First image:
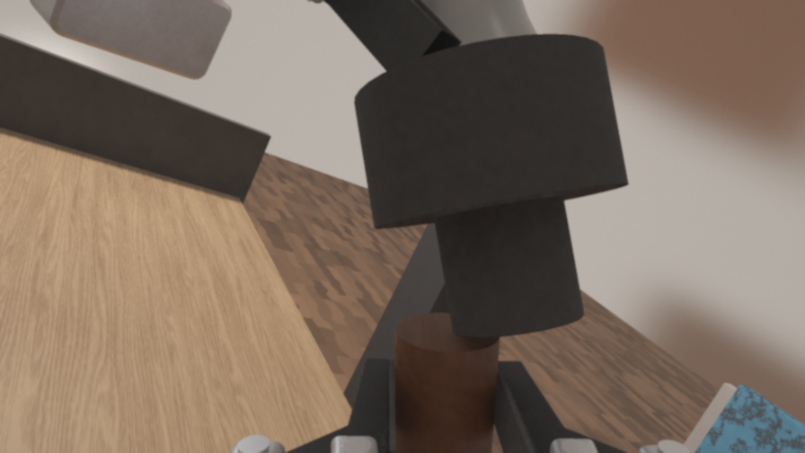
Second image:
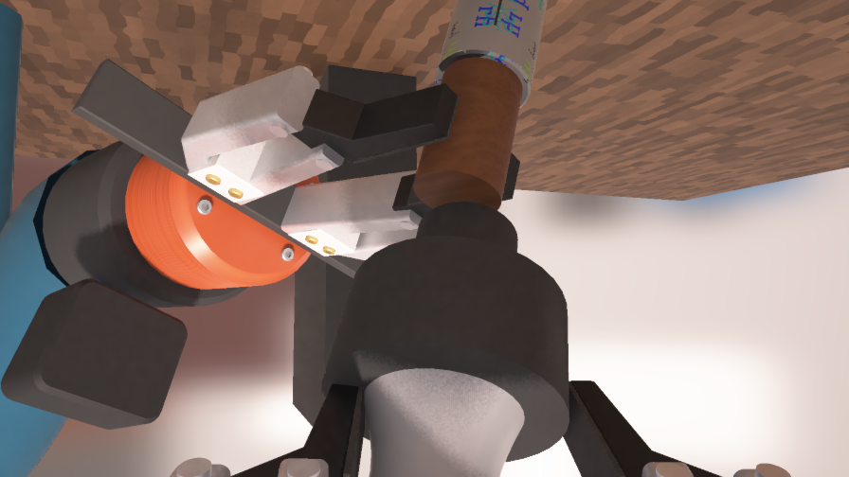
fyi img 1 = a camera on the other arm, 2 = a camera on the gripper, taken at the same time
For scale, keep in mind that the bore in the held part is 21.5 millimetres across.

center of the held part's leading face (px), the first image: [517, 323]
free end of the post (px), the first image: [447, 330]
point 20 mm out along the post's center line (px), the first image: [452, 234]
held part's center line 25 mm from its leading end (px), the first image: [495, 197]
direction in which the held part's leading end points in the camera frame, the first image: [0.16, 0.99, -0.05]
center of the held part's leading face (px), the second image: [467, 237]
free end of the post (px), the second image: [456, 195]
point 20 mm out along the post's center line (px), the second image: [439, 272]
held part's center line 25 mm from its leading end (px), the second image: [456, 318]
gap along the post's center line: 4 mm
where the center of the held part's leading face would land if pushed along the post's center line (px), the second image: [470, 224]
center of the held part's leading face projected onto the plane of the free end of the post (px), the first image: [516, 342]
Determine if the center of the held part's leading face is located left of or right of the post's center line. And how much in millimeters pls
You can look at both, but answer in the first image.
right, 14 mm
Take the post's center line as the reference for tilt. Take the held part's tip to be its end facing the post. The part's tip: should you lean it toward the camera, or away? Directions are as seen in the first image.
away
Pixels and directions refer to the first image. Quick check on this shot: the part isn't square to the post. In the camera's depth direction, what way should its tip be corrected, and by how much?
Away from the camera, 11.6°
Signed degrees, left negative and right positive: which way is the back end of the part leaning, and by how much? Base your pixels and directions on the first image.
-13.3°
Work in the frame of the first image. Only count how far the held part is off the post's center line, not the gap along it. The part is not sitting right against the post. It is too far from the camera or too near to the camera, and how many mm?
Too near to the camera, by 3 mm.
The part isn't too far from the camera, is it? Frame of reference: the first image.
No, it isn't.
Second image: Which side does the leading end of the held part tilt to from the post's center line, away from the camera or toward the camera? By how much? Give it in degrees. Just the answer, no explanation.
away, 17.4 degrees
